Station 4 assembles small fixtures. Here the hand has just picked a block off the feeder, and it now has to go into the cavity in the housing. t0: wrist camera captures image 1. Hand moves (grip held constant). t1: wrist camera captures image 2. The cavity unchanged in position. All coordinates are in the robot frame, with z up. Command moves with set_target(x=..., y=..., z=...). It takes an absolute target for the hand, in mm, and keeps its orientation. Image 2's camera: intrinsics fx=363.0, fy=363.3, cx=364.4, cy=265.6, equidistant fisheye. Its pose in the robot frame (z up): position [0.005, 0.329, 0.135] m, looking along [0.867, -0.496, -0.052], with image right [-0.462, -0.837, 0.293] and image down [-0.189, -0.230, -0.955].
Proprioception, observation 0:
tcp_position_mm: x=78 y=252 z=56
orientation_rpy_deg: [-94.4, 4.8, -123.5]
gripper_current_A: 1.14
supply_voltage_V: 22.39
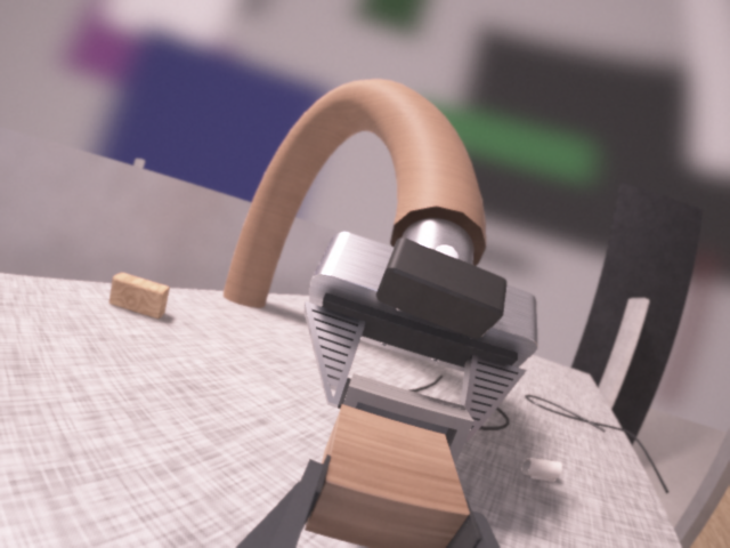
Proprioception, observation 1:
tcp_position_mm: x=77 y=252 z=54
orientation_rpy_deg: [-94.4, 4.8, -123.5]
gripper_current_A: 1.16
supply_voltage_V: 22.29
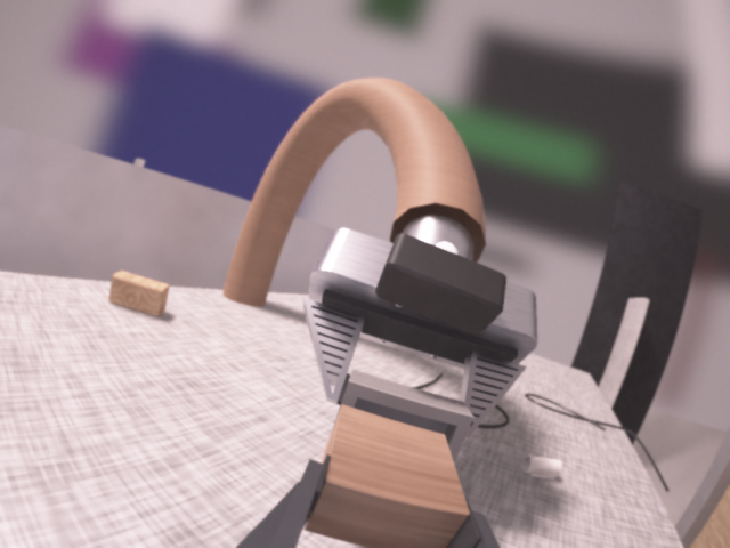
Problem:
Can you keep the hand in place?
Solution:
set_target(x=77, y=252, z=54)
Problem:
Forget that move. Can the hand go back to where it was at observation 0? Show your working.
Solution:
Now at x=77 y=252 z=54
Move by x=1 y=0 z=2
x: 77 + 1 = 78
y: 252 + 0 = 252
z: 54 + 2 = 56
=> set_target(x=78, y=252, z=56)
